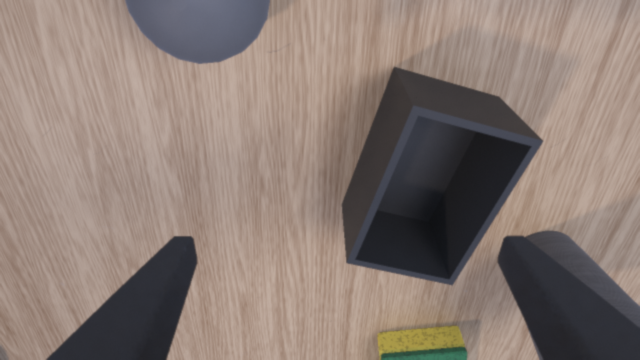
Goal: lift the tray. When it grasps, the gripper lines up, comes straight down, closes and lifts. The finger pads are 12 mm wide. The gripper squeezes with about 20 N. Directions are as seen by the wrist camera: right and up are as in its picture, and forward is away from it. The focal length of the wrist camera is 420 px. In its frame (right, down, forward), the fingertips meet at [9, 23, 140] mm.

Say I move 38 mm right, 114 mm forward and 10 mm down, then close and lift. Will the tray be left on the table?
No.

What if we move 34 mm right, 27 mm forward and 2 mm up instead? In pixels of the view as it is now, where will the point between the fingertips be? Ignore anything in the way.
[429, 231]

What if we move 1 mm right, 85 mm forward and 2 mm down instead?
[338, 225]

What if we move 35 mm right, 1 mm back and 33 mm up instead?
[454, 149]

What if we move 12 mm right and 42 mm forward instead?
[368, 232]

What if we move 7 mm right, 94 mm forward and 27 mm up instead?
[349, 172]

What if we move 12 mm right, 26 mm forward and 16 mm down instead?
[373, 278]

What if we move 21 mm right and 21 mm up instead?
[411, 184]

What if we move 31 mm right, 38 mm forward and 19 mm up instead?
[414, 189]
